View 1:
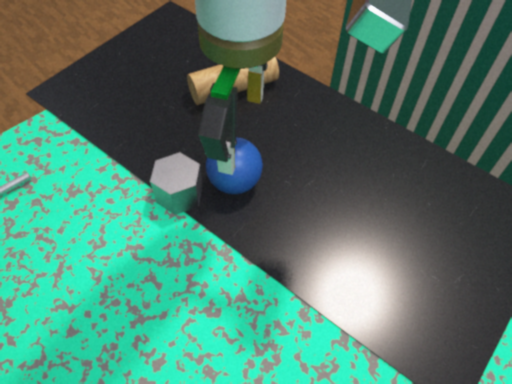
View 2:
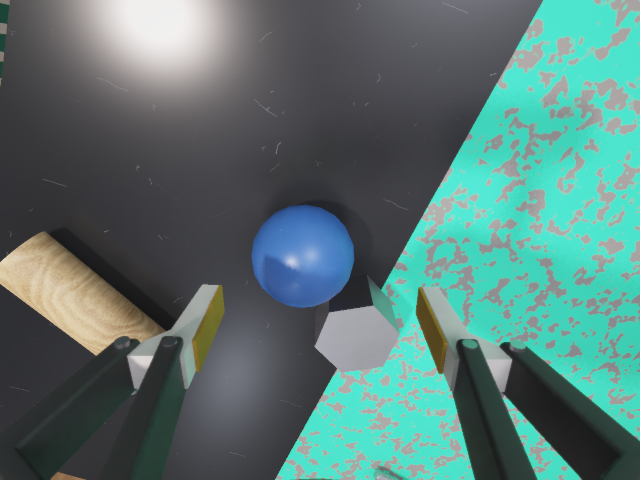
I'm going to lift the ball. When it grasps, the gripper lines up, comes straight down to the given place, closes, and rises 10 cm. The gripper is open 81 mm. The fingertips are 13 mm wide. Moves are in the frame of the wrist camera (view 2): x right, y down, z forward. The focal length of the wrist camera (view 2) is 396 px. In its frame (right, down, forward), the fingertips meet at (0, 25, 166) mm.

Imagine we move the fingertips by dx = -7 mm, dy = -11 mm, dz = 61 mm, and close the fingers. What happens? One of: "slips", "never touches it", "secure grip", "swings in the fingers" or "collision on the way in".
secure grip

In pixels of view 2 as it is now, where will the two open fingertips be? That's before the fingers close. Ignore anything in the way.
(236, 262) and (378, 264)

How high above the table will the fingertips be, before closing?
37 mm

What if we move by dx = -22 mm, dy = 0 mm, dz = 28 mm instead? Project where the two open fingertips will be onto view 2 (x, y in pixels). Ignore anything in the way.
(193, 290) and (358, 291)
